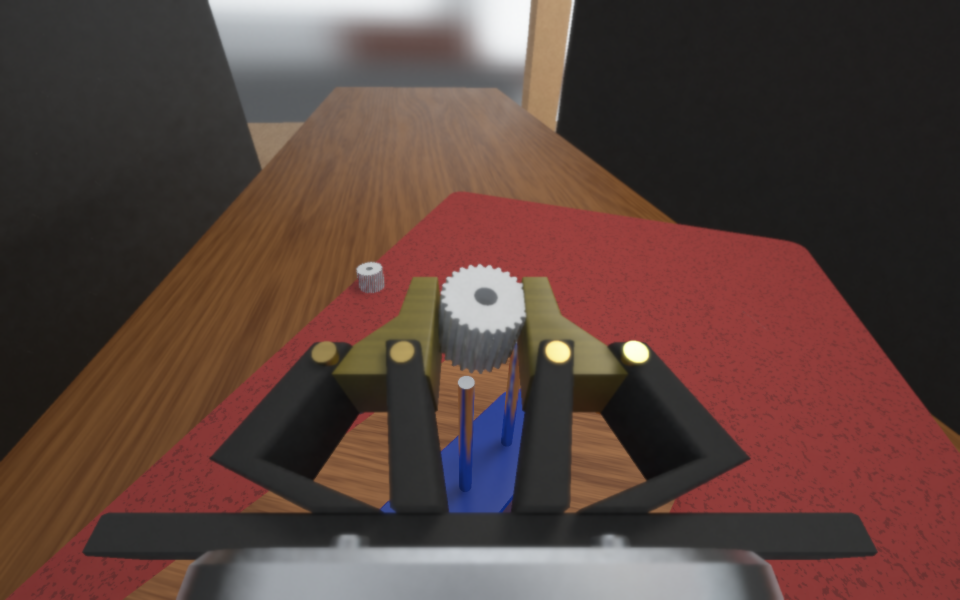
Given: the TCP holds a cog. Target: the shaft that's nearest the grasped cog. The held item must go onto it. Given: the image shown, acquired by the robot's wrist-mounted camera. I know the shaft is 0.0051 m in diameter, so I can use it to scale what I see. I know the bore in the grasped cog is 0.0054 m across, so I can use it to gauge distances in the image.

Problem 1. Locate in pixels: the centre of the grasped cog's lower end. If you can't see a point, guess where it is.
(475, 339)

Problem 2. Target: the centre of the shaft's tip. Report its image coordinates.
(466, 382)

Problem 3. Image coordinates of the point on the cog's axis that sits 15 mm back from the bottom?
(484, 302)

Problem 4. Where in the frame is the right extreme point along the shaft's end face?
(474, 382)

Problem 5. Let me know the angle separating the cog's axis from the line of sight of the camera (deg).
35°

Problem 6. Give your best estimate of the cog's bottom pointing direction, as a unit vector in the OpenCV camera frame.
[-0.15, 0.64, 0.75]

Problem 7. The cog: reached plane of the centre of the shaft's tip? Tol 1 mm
No

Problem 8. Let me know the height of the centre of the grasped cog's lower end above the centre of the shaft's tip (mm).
23 mm

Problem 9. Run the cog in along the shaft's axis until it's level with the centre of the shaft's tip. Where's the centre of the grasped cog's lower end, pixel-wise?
(473, 396)

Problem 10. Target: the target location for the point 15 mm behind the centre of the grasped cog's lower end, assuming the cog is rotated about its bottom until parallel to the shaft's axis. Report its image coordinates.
(476, 291)

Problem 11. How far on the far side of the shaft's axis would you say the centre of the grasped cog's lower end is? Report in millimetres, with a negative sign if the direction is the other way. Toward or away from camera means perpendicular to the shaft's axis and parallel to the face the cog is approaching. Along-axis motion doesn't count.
-5

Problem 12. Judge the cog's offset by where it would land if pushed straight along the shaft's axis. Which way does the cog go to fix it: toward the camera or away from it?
Away from the camera, 5 mm.

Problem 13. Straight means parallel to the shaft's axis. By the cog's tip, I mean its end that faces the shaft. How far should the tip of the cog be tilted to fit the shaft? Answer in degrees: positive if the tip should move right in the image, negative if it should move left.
+7°

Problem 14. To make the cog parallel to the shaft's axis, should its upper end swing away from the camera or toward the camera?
Away

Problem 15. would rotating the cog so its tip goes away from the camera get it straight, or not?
no

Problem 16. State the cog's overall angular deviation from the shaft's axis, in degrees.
15°
